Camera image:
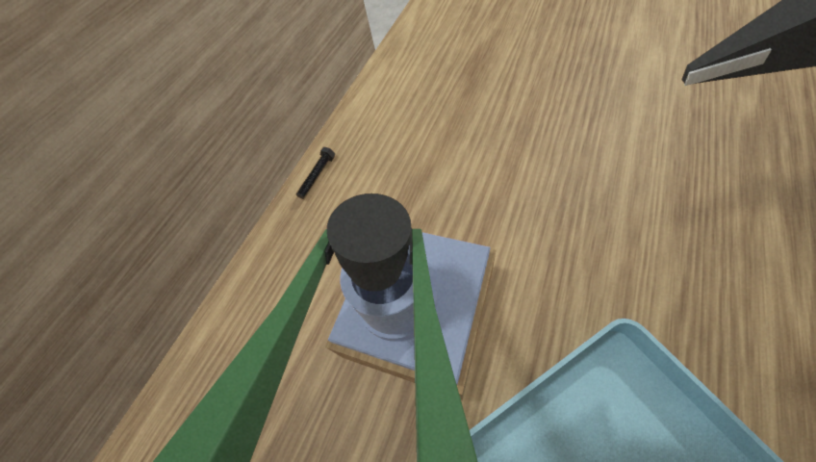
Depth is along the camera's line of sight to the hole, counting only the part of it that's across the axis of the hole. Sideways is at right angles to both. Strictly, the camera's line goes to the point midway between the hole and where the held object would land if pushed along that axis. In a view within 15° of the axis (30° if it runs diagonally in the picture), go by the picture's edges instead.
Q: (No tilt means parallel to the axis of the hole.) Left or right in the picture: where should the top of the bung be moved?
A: Left
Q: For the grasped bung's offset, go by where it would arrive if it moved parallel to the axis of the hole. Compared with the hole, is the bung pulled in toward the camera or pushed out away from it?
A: Pushed out
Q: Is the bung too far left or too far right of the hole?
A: left
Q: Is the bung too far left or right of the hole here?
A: left
